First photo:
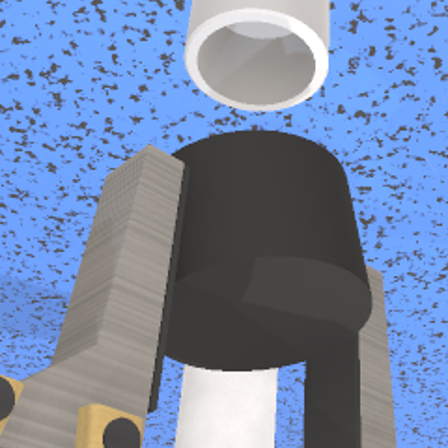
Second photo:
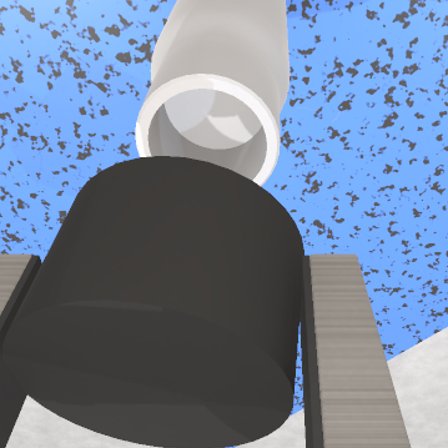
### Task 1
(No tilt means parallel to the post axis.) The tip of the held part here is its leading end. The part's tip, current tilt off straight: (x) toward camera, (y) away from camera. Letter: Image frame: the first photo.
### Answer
y
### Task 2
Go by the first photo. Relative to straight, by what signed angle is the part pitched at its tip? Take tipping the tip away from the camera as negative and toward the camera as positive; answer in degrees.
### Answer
-3°
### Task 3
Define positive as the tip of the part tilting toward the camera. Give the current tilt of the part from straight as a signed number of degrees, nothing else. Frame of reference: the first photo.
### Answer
-3
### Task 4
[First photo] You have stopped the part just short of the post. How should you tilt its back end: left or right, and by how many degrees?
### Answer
Left, 9°
